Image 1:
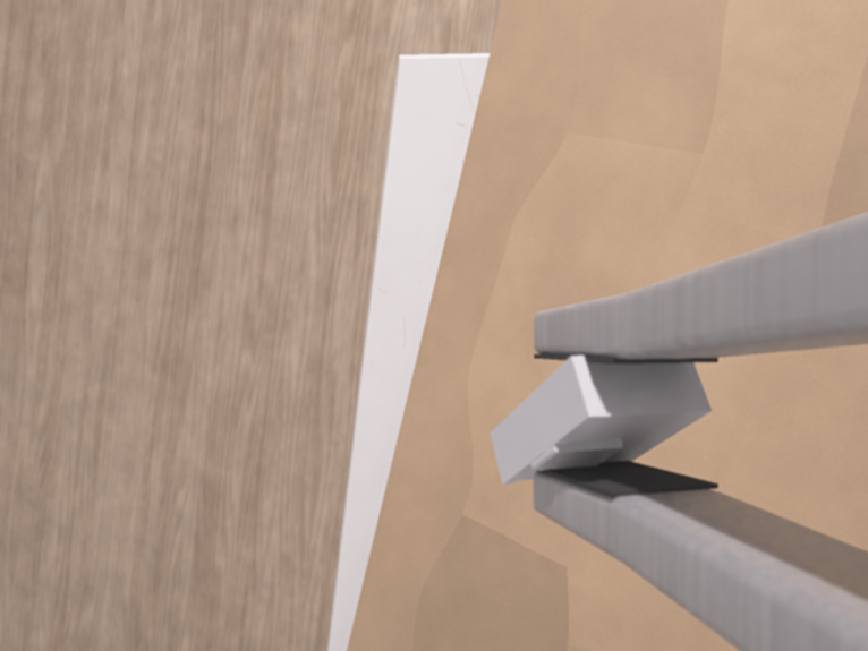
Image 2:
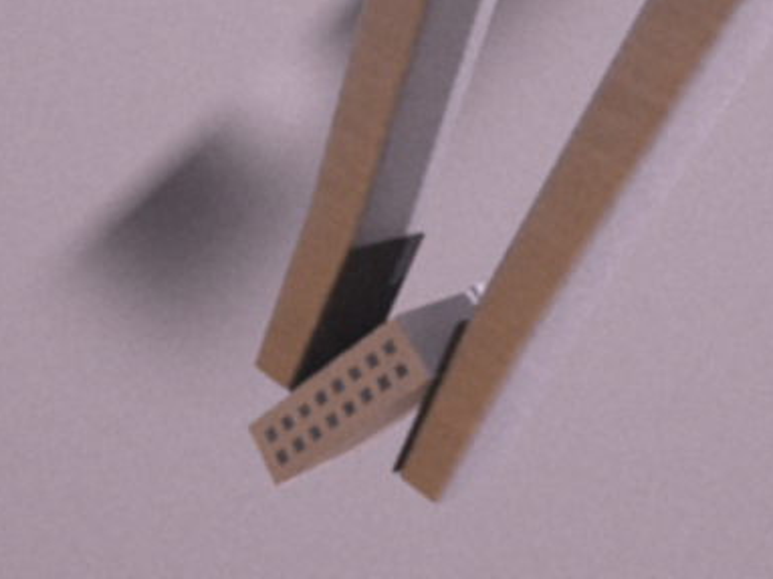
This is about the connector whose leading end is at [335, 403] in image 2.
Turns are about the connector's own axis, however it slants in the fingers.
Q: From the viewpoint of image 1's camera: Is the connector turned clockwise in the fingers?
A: no

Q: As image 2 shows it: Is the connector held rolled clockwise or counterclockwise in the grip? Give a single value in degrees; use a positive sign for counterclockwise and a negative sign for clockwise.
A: -29

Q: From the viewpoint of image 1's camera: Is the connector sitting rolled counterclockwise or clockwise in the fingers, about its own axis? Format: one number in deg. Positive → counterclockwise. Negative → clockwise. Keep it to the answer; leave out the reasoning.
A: 29
